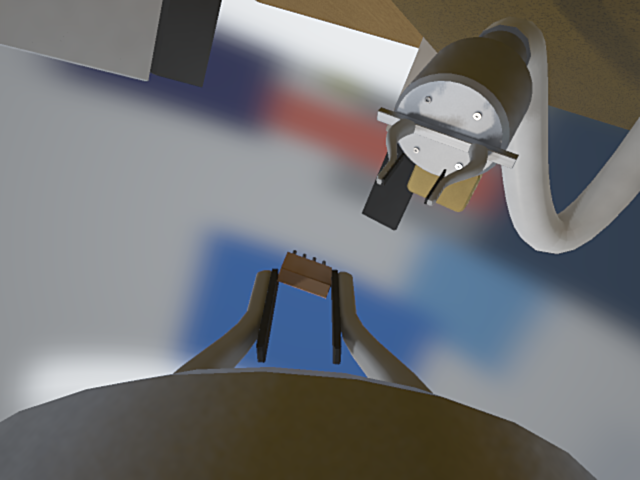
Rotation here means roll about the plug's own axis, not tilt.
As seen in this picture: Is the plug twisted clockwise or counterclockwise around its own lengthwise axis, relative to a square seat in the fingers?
clockwise
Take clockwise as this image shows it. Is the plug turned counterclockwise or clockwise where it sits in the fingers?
clockwise
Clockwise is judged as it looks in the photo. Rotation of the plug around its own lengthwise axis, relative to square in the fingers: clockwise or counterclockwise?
clockwise
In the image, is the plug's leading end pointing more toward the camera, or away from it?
away
